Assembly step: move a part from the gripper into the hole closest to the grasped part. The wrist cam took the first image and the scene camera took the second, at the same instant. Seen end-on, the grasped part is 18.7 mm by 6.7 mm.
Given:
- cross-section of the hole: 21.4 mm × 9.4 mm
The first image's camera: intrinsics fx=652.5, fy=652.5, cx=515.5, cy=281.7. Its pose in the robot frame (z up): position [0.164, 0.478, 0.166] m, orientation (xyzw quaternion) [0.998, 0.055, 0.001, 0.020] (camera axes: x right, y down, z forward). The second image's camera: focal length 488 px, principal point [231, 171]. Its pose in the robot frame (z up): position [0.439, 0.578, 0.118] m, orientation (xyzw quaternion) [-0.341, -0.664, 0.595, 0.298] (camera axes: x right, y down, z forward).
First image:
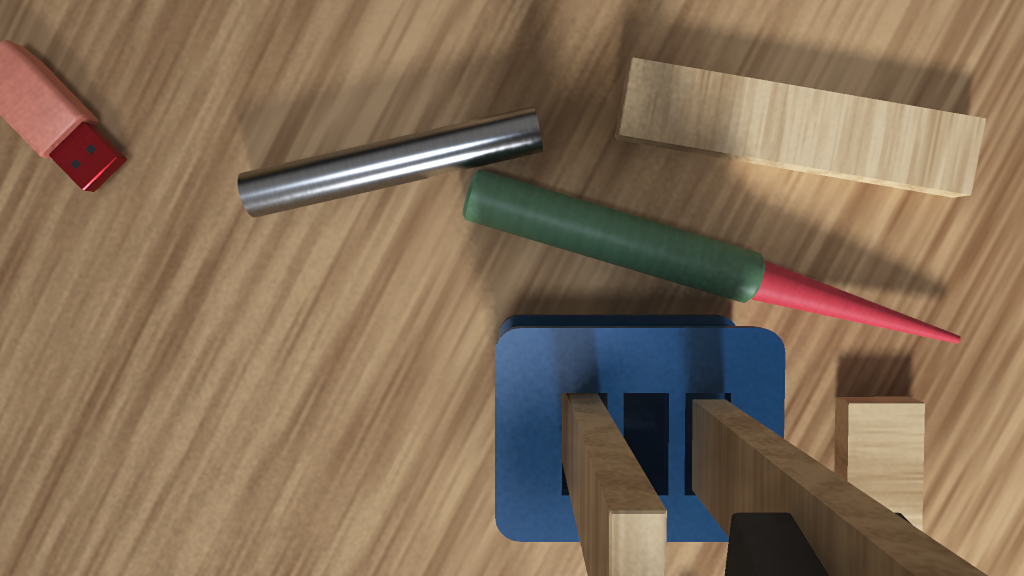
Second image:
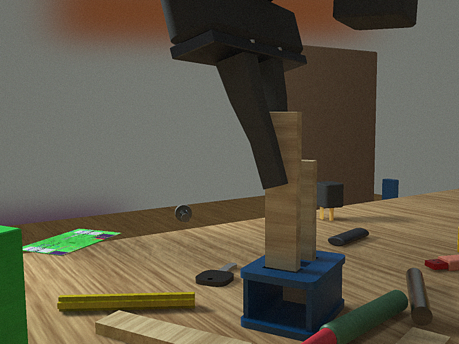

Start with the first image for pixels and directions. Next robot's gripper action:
It's lined up and straight, so push it straight in.
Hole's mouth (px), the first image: [707, 444]
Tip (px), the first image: [707, 444]
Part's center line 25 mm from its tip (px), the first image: [751, 486]
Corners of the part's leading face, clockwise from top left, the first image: [692, 399], [724, 399], [723, 488], [691, 488]
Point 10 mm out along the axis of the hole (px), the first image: [722, 459]
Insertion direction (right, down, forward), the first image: [0.00, -0.04, 1.00]
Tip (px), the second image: [282, 267]
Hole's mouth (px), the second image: [282, 268]
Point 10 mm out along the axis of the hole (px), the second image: [282, 250]
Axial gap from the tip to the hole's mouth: 0 mm
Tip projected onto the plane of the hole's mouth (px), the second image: [282, 268]
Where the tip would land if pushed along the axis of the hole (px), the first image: [707, 443]
